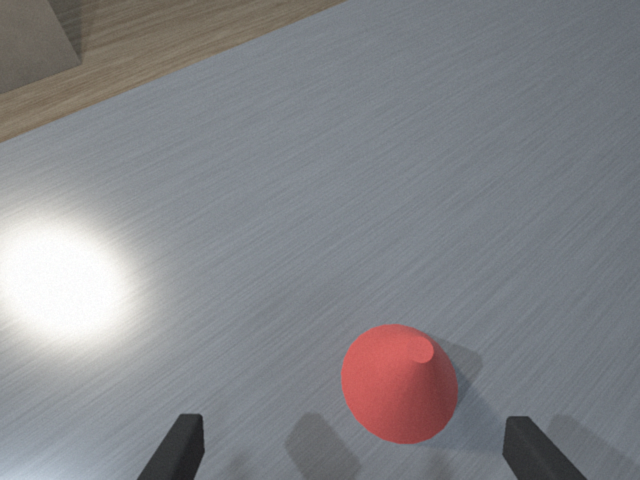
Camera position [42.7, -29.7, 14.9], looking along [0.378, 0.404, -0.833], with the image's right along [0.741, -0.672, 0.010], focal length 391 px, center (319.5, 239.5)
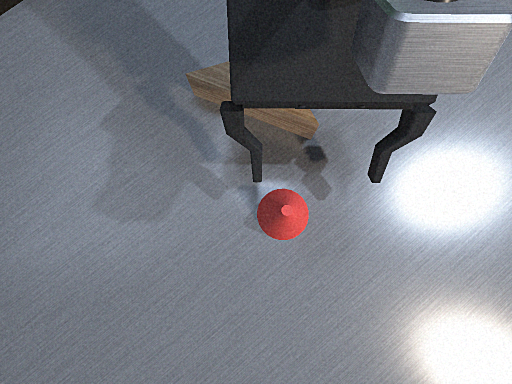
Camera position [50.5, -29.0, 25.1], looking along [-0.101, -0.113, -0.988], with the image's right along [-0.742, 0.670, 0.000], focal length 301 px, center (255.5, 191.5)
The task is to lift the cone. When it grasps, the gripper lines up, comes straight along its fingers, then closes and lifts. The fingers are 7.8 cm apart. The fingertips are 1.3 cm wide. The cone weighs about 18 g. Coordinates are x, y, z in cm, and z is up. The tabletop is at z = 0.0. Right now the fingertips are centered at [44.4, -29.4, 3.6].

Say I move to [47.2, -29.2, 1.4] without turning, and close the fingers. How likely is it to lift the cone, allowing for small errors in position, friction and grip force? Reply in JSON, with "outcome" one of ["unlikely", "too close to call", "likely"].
{"outcome": "too close to call"}
